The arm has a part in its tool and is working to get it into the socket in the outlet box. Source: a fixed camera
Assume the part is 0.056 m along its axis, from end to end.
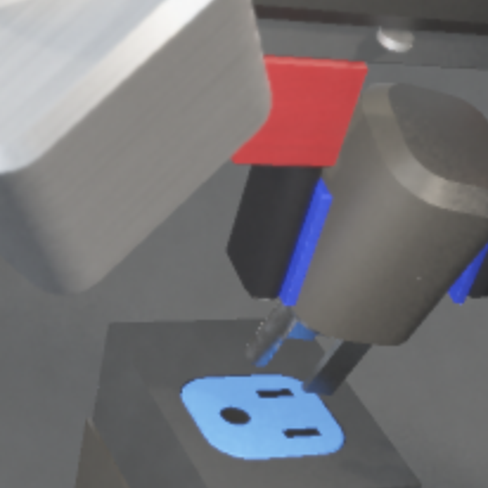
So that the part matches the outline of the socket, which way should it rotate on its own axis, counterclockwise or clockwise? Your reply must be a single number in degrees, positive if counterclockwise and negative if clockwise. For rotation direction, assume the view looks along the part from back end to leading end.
1
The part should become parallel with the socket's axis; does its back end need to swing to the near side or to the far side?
far side
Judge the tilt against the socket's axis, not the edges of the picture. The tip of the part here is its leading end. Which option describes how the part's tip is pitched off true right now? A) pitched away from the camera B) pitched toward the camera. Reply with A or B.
A
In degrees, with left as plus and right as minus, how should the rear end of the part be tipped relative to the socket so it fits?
+18°
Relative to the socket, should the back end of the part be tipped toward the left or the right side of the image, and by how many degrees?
Toward the left side, 18 degrees
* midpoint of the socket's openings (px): (263, 414)
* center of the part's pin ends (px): (282, 361)
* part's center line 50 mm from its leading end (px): (430, 164)
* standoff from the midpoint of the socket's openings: 13 mm
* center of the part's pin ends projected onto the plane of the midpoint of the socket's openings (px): (267, 419)
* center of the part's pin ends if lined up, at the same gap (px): (278, 355)
